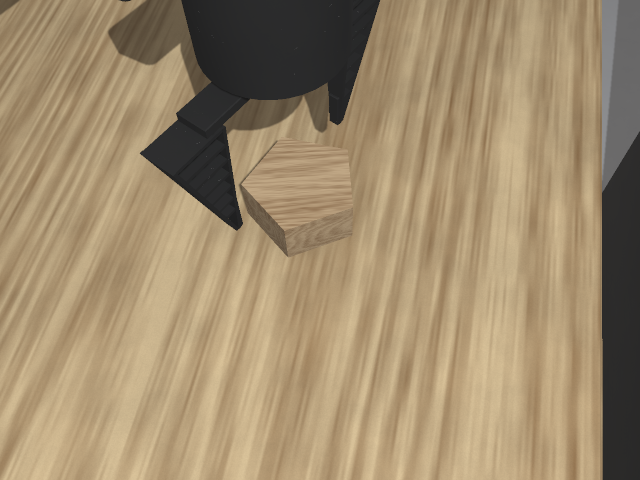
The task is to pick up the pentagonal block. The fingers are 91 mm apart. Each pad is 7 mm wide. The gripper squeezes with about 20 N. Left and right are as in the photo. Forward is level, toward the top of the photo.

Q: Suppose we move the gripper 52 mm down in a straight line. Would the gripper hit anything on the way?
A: Yes.
